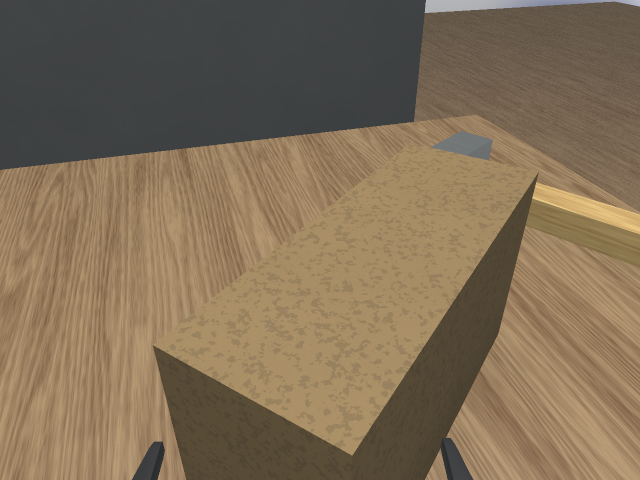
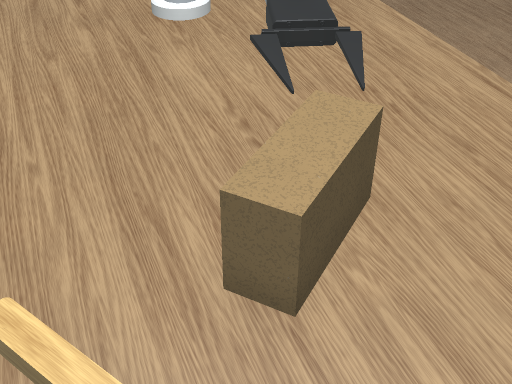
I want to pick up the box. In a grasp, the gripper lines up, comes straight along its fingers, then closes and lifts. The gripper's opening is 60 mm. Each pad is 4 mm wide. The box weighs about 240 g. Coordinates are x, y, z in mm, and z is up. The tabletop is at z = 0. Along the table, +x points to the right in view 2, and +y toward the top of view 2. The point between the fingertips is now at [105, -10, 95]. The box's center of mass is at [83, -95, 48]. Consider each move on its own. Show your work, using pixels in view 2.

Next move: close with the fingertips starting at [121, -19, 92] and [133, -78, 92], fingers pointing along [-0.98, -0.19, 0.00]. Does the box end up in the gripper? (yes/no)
Open fingertips: [348, 99] and [371, 135]
Their height above the table: 92 mm
Way in: clear.
The fingers overlap it by 23 mm from their tips.
They meet a corner or a slope.
That's too steep for friction to hold.
Answer: no

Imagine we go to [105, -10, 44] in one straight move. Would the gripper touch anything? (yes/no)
Path of the gripper's tip: [328, 90] to [324, 141]
Height above the table: 95 mm to 44 mm
Nothing is in the way.
Answer: no

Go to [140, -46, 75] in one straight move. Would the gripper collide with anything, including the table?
Path of the gripper's tip: [328, 90] to [373, 133]
Height above the table: 95 mm to 75 mm
After 18 mm, a finger hits the box at [307, 107].
Answer: Yes.

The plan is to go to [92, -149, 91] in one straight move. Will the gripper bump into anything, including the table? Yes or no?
Path of the gripper's tip: [328, 90] to [328, 191]
Height above the table: 95 mm to 91 mm
After 22 mm, a finger hits the box at [363, 101].
Answer: Yes
